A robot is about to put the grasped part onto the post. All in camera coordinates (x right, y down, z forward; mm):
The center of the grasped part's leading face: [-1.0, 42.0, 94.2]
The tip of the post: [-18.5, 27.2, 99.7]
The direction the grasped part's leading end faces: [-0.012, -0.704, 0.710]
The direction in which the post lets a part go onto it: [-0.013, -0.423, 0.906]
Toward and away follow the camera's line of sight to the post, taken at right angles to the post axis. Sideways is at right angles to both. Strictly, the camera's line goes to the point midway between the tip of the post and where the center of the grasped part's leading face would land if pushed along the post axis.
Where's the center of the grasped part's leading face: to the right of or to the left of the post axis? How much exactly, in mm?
right, 18.5 mm
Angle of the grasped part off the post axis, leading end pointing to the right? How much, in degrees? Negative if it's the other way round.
-2
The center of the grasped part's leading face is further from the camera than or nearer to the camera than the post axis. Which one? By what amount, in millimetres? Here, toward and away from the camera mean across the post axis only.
further, 8.9 mm
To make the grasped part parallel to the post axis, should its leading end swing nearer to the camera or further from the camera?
further
